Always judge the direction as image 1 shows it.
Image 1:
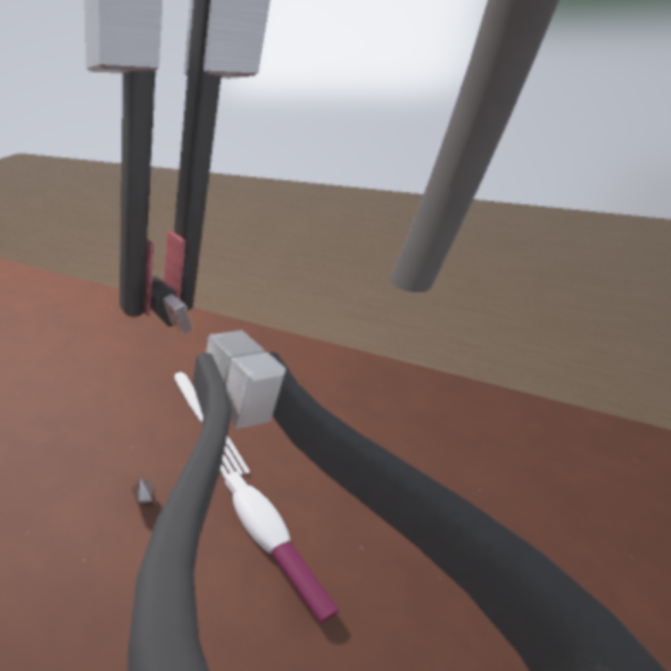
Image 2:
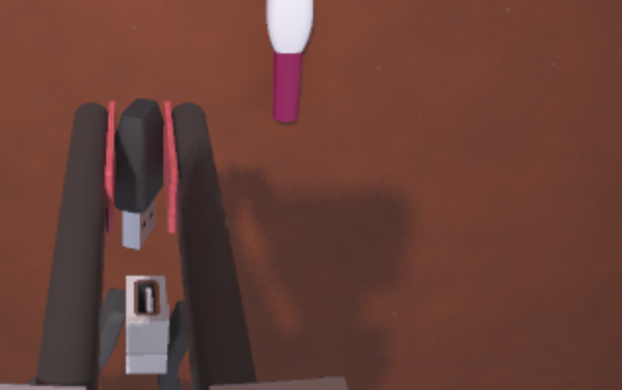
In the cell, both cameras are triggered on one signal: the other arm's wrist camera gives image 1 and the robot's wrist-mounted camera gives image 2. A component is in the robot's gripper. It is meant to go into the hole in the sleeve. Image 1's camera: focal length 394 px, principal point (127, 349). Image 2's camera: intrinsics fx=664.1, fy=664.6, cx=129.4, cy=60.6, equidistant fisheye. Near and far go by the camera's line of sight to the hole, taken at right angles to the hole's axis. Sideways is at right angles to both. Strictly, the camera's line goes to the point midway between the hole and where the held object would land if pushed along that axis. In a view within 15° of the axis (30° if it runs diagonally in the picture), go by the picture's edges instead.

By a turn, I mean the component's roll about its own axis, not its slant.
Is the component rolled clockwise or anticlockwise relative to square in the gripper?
anticlockwise

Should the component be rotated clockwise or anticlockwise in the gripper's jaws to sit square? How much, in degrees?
clockwise, 22 degrees

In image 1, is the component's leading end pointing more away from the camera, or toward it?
toward
